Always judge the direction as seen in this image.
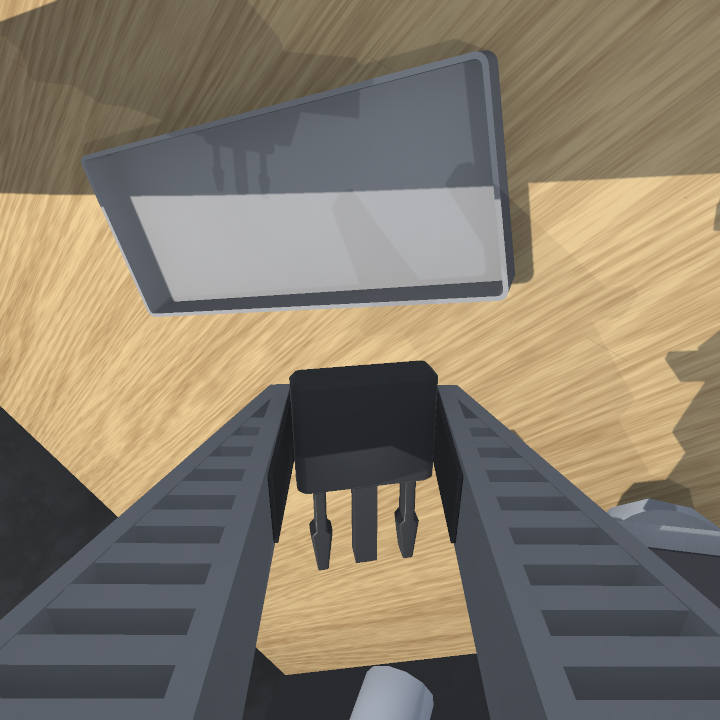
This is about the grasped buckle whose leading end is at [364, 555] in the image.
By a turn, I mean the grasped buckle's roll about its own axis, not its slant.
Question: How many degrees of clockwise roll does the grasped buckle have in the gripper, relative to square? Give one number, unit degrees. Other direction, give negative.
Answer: -10
